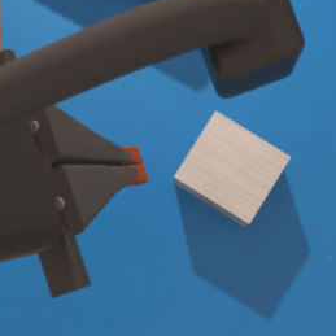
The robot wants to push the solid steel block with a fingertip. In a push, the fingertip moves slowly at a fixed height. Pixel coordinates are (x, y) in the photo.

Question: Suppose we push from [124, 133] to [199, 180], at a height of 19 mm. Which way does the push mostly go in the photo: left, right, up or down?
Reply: right

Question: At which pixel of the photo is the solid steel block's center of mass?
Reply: [230, 170]

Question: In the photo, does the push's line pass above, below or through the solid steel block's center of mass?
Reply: Below it

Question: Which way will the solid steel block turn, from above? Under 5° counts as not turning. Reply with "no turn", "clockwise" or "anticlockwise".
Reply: anticlockwise
